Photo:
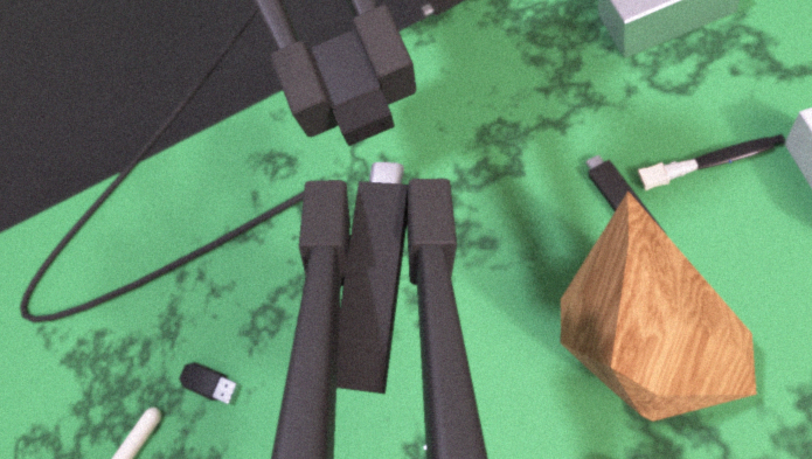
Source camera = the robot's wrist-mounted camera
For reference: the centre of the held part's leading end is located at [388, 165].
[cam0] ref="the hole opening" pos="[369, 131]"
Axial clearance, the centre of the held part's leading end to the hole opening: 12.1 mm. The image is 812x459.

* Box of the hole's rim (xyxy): [353, 123, 385, 138]
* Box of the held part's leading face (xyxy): [372, 162, 403, 169]
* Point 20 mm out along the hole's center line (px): [397, 198]
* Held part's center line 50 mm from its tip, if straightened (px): [467, 354]
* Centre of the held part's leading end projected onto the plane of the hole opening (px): [370, 124]
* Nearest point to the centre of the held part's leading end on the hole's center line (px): [386, 171]
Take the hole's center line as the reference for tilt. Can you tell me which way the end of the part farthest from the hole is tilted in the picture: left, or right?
Left
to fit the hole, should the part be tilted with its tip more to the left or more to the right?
left
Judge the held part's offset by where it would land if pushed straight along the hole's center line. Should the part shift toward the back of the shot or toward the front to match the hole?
Toward the back
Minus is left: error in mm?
1 mm
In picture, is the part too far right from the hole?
Yes
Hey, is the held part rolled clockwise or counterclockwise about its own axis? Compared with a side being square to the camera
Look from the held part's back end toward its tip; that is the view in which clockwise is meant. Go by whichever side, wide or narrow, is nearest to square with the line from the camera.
Counterclockwise
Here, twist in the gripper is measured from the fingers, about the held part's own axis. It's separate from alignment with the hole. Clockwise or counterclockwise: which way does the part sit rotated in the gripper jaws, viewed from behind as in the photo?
Counterclockwise
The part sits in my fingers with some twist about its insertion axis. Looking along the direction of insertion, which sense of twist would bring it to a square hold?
Clockwise
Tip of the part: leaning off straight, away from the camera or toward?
Away
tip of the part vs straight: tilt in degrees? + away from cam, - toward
+10°
